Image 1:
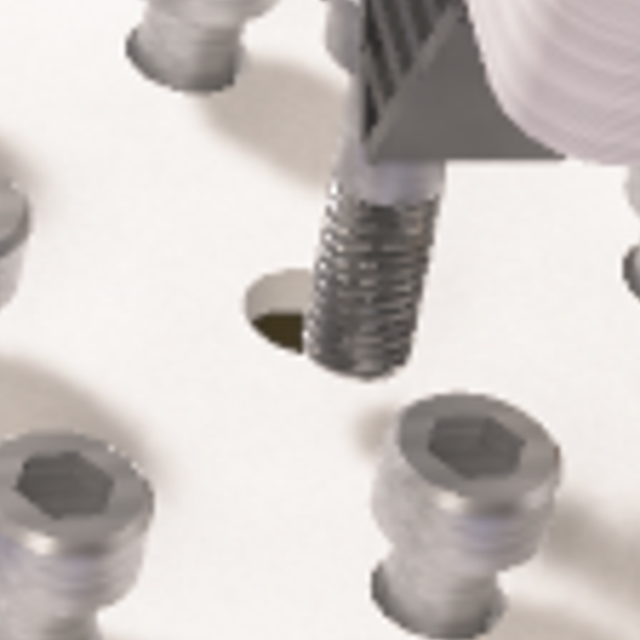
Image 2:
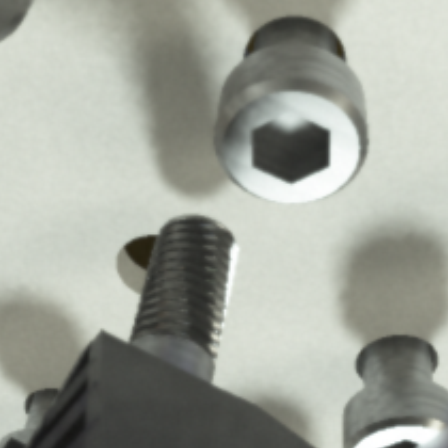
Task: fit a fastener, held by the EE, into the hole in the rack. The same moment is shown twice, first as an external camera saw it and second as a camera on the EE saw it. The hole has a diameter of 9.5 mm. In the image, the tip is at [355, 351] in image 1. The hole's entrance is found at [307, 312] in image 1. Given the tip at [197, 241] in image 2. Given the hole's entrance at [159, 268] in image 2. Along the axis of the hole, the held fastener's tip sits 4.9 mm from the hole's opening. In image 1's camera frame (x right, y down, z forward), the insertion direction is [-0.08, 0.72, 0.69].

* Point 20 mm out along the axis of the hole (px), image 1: [356, 102]
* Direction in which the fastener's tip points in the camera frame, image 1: [-0.06, 0.79, 0.61]
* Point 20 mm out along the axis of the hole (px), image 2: [130, 409]
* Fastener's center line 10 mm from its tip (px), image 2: [180, 317]
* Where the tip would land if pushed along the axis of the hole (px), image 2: [202, 210]
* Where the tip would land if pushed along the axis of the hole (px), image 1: [343, 401]
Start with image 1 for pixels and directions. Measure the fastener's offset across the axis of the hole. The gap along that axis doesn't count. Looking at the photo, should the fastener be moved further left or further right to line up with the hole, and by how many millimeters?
Further left, 4.0 mm
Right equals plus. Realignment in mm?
-4.0 mm
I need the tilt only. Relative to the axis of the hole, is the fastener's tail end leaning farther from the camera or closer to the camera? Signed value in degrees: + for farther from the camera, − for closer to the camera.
6
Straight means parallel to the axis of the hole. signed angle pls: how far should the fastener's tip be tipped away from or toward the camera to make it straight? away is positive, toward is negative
+6°
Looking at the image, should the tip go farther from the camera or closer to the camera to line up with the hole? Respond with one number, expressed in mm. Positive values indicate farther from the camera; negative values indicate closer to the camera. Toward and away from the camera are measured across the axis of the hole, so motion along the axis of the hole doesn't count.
8.7
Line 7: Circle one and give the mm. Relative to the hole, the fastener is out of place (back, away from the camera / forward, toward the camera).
Forward, toward the camera, 8.7 mm
